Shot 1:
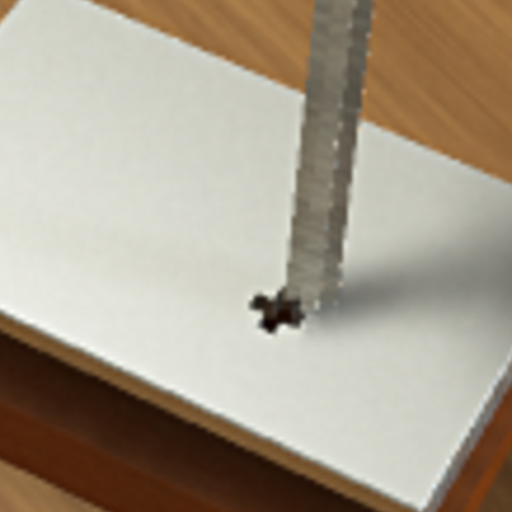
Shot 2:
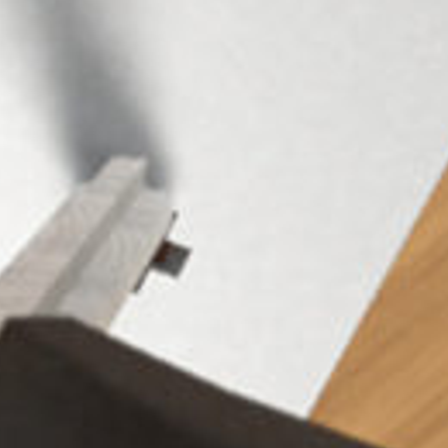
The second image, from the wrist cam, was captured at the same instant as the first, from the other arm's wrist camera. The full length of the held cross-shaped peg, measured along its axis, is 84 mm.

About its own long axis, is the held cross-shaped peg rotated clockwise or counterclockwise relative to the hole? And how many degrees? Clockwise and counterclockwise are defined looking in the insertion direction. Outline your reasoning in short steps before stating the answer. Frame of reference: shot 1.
Across its tip, its midline runs from [284, 293] to [337, 300]
Matched to the hole, that would run from [287, 288] to [334, 305]
So it's rolled about 20° counterclockwise
Final answer: Counterclockwise, 20 deg
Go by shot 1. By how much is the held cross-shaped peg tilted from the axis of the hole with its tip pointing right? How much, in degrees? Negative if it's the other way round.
-2
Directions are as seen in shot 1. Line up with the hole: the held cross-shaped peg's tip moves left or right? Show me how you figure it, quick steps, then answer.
Tip at [311, 297], hole at [277, 310]
Gap along the axis ≈ 1.4 mm
Pushed straight in, it lands at [310, 303]
Its miss has a component of 32.5 px right
Scale that way ≈ 7.35 px/mm
Offset = 32.5 / 7.35 = 4.4 mm
Final answer: Left
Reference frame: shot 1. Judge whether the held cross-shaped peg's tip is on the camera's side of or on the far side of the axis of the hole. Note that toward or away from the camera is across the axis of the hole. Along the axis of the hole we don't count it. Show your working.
Shot 1: tip at [311, 297], hole at [277, 310]
Shot 2: tip at [126, 200], hole at [141, 247]
Let g be the gap along the axis, d the offset away from shot 1's camera, and s the offset to the right in shot 1
s ≈ 4.4 mm
In shot 1 it looks 2.1 mm out along the axis: 0.58 g + 0.81 d - 0.01 s = 2.1
In shot 2 it looks -3.5 mm out along the axis: 0.36 g - 0.65 d - 0.67 s = -3.5
Solving: g = 1.4 mm, d = 1.6 mm
Final answer: Far side
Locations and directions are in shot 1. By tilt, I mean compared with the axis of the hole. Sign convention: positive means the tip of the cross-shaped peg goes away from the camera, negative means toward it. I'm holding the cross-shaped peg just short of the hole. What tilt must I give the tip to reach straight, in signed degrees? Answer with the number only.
22
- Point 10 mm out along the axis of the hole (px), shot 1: [280, 266]
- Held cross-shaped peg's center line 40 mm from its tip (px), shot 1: [342, 22]
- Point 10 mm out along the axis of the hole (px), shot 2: [177, 281]
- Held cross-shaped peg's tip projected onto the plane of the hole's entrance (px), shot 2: [121, 196]
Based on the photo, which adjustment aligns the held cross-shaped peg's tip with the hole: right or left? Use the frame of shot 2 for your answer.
Right
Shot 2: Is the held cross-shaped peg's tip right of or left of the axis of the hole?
Left
